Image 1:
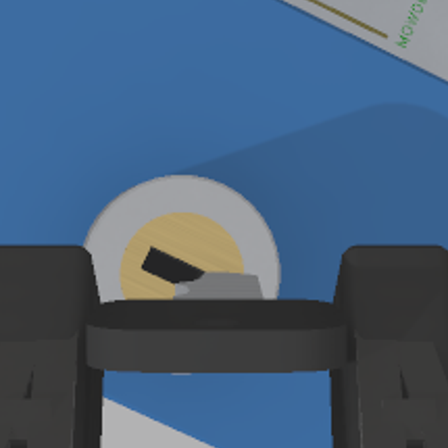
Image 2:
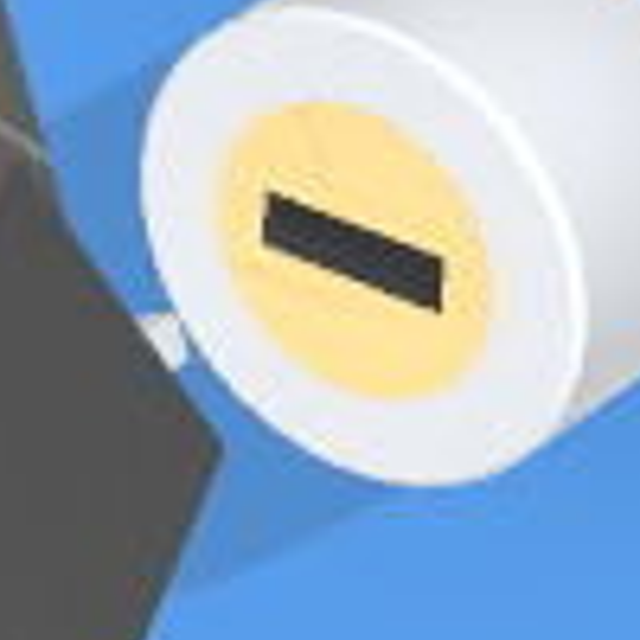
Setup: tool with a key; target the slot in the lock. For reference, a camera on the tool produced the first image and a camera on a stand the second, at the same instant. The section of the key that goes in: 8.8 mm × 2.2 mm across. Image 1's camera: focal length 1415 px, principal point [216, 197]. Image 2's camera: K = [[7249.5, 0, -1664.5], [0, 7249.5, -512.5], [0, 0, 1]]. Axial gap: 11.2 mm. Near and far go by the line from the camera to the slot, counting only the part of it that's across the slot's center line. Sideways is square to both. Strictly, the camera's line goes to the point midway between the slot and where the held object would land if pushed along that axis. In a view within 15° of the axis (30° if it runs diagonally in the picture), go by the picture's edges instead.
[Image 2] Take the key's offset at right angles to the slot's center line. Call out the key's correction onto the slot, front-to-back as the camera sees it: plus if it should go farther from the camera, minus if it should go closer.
-2 mm
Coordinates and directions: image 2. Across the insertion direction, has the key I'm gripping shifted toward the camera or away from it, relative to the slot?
It has shifted away from the camera.
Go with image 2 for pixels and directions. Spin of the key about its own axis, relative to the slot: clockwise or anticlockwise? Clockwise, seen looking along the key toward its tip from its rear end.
Anticlockwise
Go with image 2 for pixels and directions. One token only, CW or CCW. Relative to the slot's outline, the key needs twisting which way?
CW
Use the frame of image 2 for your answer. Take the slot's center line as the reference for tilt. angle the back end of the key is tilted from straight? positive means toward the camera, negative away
+7°
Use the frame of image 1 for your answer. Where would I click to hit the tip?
[216, 282]
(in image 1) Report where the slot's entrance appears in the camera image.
[182, 274]
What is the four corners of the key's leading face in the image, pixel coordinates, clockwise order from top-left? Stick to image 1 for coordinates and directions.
[204, 272], [228, 272], [228, 292], [204, 292]
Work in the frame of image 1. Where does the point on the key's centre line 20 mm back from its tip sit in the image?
[216, 304]
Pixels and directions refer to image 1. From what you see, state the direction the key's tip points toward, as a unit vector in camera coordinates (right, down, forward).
[0.00, -0.05, 1.00]
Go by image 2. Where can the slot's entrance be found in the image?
[352, 251]
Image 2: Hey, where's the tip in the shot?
[157, 337]
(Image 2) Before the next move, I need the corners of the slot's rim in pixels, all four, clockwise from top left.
[265, 188], [445, 258], [441, 315], [262, 244]
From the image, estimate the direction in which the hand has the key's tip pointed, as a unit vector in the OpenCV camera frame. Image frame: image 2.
[0.69, -0.23, 0.69]
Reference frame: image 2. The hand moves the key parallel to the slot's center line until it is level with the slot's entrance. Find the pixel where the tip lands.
[300, 245]
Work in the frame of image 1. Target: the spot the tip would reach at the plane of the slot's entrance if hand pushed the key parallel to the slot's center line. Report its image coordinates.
[205, 278]
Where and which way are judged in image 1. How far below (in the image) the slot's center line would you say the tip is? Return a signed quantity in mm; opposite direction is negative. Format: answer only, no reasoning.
0
